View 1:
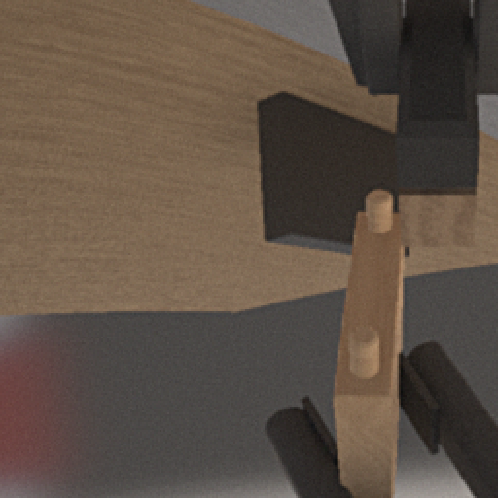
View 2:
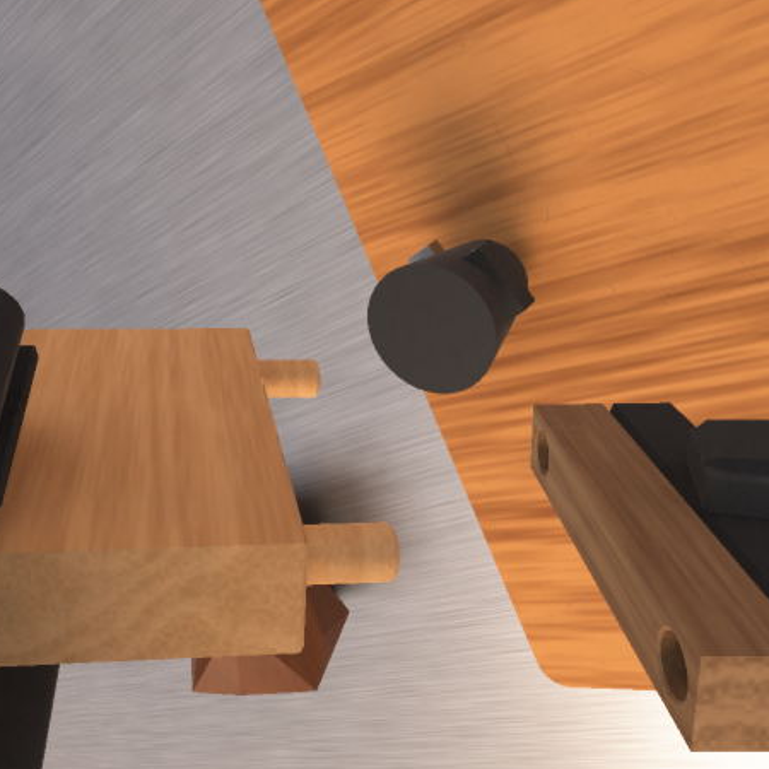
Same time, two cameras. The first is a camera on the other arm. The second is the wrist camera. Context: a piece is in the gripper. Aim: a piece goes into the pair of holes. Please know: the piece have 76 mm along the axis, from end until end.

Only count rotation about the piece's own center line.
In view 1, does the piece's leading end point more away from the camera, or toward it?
Toward
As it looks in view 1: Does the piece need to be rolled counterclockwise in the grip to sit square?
Yes
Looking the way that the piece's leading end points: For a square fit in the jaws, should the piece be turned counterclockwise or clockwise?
Clockwise
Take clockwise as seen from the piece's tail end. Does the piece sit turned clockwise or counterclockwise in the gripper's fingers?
Counterclockwise
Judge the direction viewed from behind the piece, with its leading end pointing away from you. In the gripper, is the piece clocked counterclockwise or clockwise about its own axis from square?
Counterclockwise
